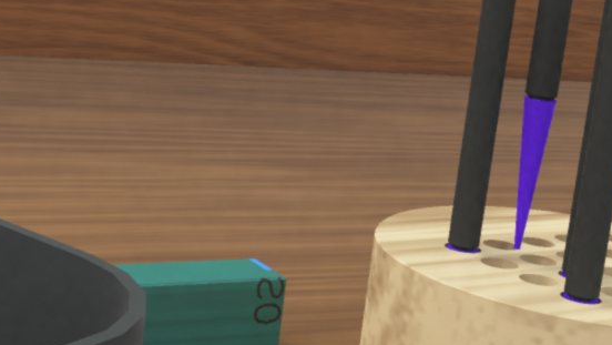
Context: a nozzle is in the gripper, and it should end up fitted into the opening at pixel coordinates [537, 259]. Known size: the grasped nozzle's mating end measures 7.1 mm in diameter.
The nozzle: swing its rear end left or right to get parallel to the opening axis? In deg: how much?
0.1° left

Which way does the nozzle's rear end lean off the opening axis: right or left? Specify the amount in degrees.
0.1° right

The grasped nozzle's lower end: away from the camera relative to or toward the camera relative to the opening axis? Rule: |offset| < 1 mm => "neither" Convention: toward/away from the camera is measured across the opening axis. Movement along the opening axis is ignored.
Away

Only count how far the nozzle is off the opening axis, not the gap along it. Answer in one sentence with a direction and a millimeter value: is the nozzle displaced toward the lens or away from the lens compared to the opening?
It is displaced 2.5 mm away from the lens.

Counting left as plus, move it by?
-5.0 mm

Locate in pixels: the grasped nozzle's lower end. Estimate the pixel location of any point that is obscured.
(516, 248)

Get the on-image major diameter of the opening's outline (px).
38

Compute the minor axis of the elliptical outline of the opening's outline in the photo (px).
9

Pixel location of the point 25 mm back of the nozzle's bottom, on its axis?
(533, 143)

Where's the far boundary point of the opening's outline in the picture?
(538, 255)

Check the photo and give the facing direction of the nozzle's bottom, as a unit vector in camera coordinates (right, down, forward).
[-0.11, 0.98, 0.18]

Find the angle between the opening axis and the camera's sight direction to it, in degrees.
75.8

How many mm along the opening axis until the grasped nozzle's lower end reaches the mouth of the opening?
1.2 mm

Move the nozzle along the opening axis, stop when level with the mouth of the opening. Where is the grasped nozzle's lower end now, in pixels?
(516, 253)

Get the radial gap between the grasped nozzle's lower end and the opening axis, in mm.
5.6
